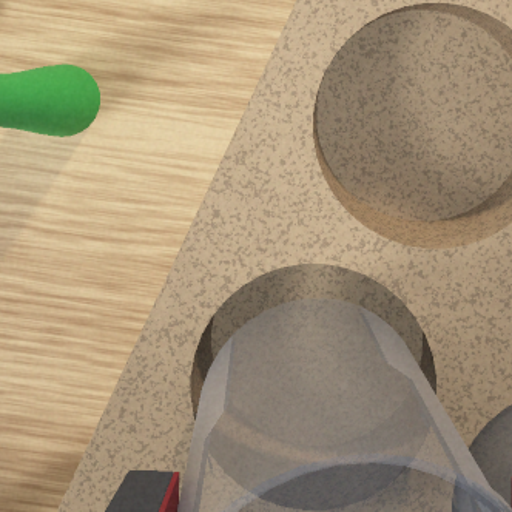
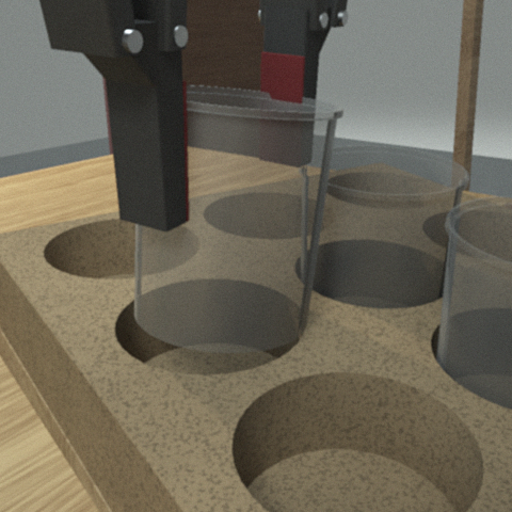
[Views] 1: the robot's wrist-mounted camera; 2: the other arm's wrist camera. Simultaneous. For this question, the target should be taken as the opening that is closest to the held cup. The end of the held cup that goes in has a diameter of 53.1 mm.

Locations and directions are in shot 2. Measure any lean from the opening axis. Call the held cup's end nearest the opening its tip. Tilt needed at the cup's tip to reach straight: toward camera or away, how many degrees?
Away, 5.8°
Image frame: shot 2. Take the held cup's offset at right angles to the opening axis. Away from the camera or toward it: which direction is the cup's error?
Toward the camera.
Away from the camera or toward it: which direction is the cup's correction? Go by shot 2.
Away from the camera.
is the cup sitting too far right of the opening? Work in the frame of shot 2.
yes
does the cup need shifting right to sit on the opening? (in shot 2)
no
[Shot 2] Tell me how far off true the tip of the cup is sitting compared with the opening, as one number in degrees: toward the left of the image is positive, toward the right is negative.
4.4°
